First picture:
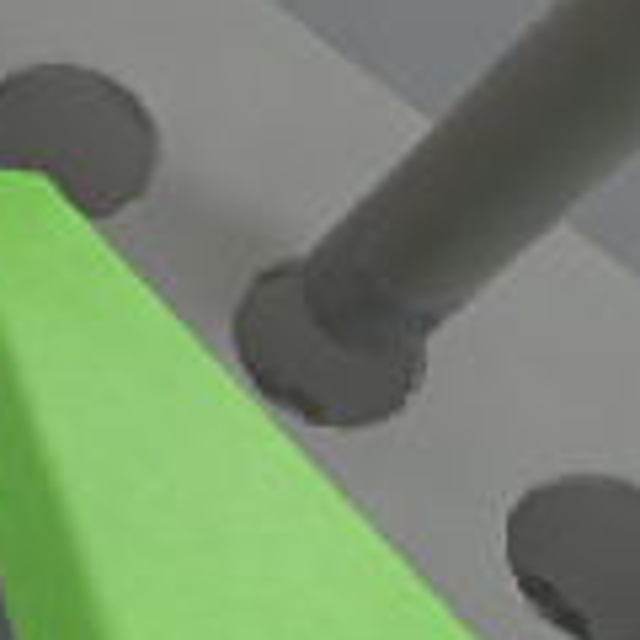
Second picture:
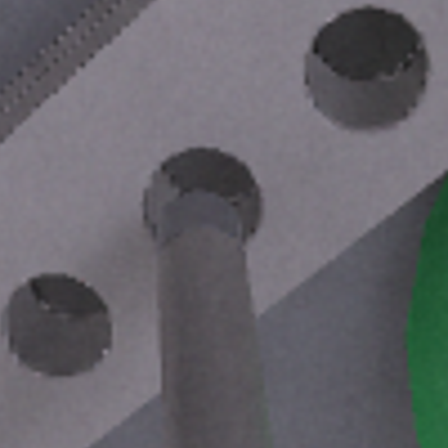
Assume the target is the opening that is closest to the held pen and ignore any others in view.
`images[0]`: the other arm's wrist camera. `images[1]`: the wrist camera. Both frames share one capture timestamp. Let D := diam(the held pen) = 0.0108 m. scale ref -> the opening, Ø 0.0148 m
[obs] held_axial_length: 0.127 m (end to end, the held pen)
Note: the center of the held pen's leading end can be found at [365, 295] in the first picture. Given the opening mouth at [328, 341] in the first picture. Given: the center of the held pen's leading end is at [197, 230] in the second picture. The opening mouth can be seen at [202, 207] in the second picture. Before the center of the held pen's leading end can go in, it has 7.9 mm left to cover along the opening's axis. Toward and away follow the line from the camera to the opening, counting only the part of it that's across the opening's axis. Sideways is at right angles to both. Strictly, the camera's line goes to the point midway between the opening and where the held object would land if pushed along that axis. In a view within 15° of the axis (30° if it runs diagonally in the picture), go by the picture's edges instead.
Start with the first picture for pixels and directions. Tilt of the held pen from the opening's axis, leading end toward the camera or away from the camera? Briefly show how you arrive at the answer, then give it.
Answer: Leading end at [365, 295]
30 mm back along its center line: [529, 142]
If it were straight, that would be at [519, 95]
The difference has a component of 31.9 px toward the camera
At about 11.92 px/mm, that's 31.9 / 11.92 = 2.7 mm
Its back end leans asin(2.7 / 30) = 5° that way, so its leading end points away from the camera
Final answer: Away
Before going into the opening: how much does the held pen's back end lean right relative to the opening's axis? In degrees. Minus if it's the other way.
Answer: +5
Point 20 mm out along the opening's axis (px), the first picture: [422, 220]
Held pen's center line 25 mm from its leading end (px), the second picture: [206, 317]
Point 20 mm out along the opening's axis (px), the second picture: [189, 271]
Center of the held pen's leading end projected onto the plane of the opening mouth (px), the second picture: [202, 206]
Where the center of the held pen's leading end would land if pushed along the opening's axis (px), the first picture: [330, 341]
